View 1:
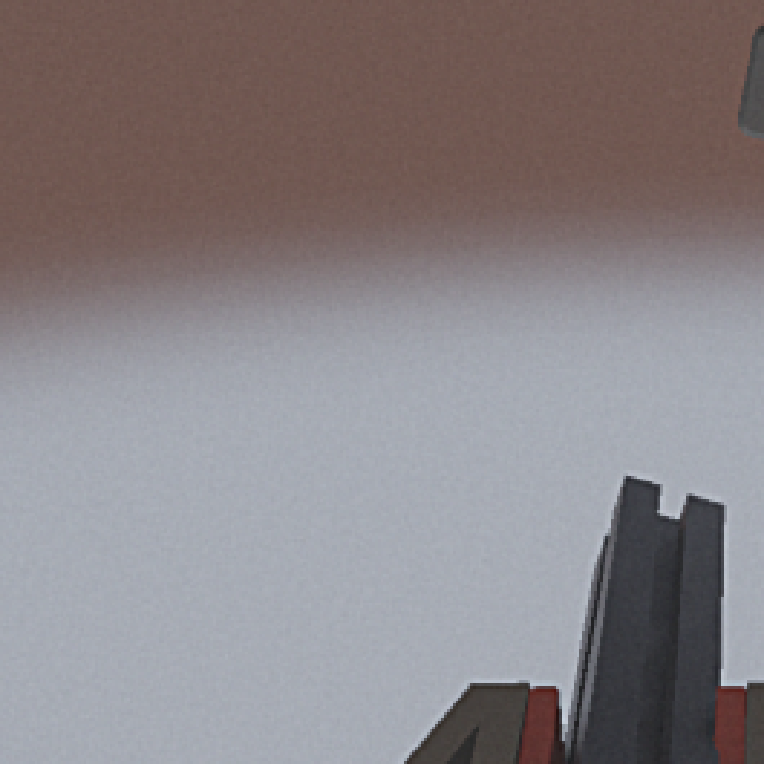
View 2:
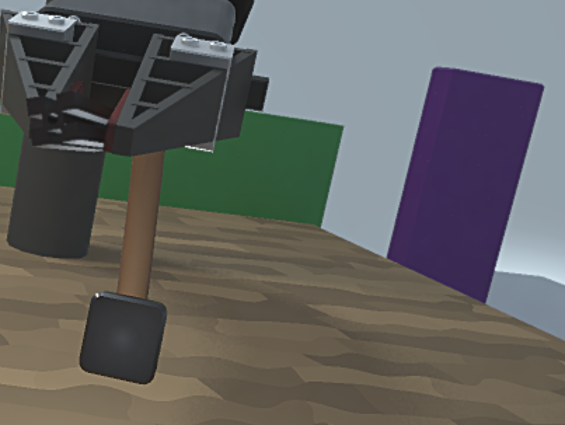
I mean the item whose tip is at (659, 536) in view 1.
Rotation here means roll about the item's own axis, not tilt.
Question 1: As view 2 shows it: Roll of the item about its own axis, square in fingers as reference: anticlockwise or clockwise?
anticlockwise
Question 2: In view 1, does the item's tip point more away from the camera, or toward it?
away
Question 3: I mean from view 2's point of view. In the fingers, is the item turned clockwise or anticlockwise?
anticlockwise
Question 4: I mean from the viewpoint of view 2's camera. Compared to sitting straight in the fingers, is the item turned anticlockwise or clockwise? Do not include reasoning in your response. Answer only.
anticlockwise
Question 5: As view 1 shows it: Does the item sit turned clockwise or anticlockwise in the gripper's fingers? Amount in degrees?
clockwise, 18.3°
